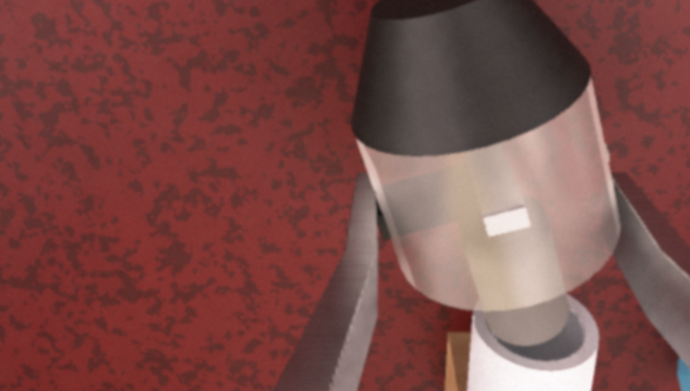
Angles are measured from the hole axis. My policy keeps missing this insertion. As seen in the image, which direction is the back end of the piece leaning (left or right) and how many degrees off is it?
Left, 16.6 degrees

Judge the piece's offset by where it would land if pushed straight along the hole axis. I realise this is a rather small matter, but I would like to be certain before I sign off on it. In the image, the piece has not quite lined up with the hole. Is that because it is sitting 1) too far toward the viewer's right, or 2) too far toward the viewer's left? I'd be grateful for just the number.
2

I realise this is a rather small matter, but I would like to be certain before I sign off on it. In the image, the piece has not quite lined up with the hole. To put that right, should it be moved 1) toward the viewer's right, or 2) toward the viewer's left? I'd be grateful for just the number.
1

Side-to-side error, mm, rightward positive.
-2 mm

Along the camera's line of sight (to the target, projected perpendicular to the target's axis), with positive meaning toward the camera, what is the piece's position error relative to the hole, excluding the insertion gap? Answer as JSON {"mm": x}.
{"mm": 1}
